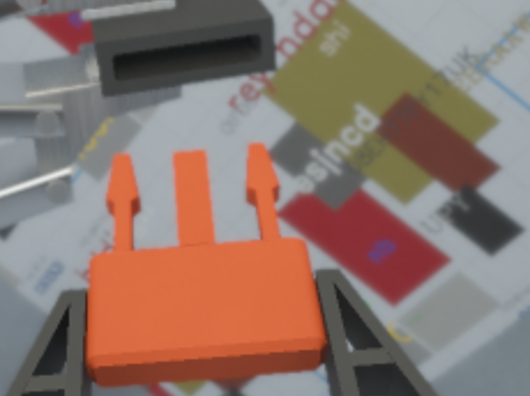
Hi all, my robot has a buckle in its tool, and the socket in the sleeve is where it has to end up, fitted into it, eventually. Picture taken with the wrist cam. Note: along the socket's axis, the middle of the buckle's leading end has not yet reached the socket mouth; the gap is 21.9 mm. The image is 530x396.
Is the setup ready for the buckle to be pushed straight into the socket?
Not yet. Tilt the buckle's back end 11° right and 17° closer to the camera, pivoting on its leading end. Move the buckle 5.6 mm right and 6.4 mm closer to the camera. Then guide it straight in.
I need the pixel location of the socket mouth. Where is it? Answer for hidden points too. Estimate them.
[188, 57]
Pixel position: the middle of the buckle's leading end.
[189, 158]
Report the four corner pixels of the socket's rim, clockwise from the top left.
[111, 55], [260, 33], [262, 60], [115, 82]
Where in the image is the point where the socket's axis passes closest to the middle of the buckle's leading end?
[211, 110]
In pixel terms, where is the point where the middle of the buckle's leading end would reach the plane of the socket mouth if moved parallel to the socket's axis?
[170, 99]
